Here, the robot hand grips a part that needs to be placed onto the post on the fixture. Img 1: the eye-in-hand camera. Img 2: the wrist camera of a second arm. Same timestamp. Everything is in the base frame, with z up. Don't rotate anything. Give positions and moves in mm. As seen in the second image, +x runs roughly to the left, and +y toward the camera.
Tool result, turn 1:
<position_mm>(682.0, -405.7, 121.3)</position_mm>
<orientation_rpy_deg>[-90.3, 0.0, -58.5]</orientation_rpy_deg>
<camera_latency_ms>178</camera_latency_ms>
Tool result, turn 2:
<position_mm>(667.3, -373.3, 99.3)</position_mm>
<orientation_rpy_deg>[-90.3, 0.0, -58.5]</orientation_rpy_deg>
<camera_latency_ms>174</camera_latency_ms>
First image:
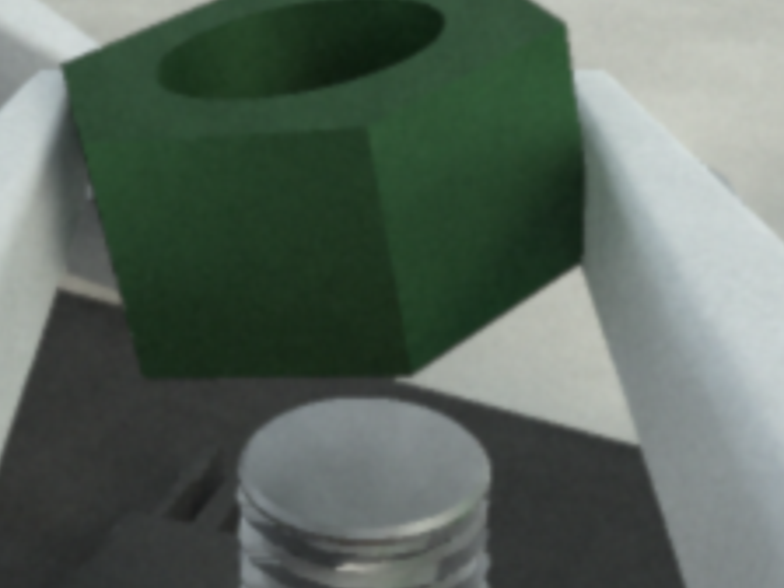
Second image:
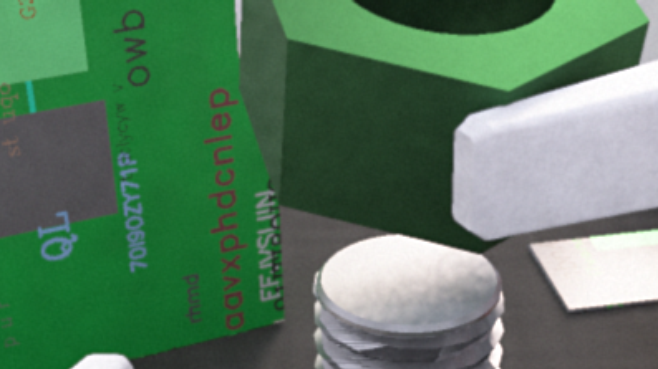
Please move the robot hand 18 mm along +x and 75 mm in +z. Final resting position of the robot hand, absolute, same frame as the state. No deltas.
(685.3, -373.3, 174.3)

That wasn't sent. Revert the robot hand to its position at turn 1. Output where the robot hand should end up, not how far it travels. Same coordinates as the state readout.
(682.0, -405.7, 121.3)

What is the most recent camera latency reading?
174 ms
